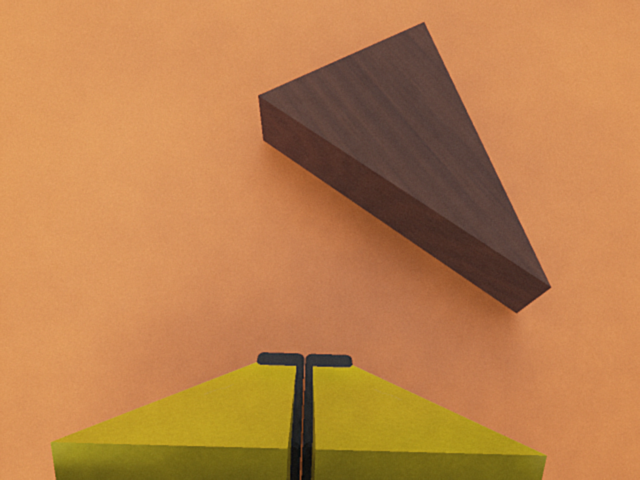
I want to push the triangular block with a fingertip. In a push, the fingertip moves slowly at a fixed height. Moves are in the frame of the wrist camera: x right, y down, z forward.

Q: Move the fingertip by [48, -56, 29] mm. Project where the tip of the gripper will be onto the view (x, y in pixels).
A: [478, 143]

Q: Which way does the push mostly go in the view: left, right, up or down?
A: up

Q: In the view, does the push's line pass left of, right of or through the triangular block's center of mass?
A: Right of it

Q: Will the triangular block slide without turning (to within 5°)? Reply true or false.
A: false
